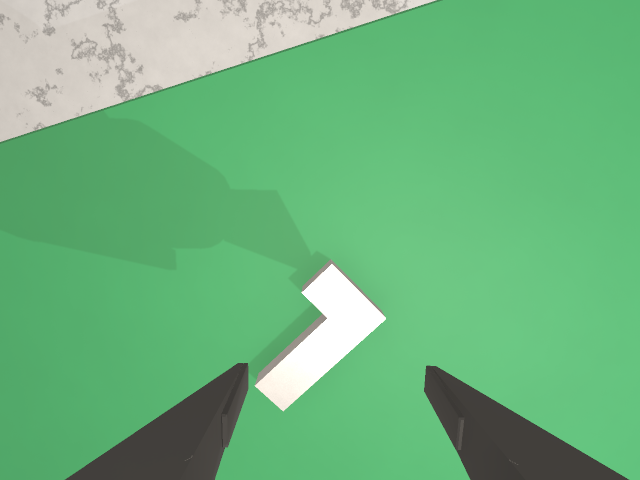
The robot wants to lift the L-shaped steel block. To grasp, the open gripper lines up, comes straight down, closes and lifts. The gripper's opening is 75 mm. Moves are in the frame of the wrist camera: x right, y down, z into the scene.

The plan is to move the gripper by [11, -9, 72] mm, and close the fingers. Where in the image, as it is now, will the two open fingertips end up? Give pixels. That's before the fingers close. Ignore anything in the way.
[291, 313] and [403, 315]

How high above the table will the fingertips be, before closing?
8 mm

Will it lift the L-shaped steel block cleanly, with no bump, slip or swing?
Yes
